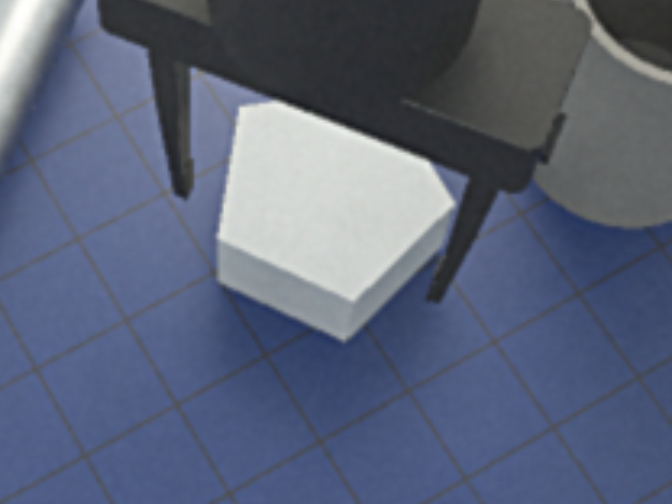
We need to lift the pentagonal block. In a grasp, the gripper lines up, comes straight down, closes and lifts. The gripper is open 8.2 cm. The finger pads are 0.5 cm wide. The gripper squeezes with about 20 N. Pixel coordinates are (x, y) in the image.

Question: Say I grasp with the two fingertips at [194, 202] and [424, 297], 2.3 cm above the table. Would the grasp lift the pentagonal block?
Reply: Yes.
